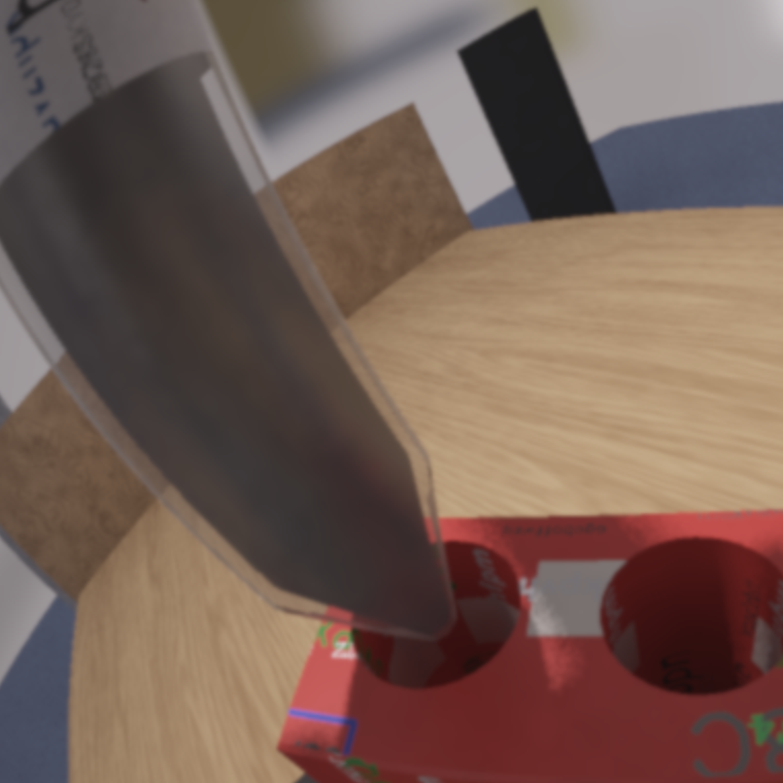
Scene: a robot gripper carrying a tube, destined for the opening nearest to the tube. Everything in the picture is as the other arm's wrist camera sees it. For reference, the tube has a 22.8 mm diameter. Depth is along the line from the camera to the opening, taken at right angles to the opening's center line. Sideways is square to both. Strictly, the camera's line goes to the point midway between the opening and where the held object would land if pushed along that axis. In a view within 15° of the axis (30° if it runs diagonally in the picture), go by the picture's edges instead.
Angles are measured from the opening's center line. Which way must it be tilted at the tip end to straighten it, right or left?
left
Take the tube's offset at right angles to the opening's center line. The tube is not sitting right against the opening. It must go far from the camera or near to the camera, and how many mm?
Far from the camera, by 3.5 mm.
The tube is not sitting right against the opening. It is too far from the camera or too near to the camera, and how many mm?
Too near to the camera, by 3.5 mm.
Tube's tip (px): (436, 620)
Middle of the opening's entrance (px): (432, 607)
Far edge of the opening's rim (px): (404, 552)
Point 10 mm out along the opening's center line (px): (405, 555)
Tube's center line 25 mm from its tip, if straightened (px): (359, 461)
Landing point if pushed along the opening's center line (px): (440, 627)
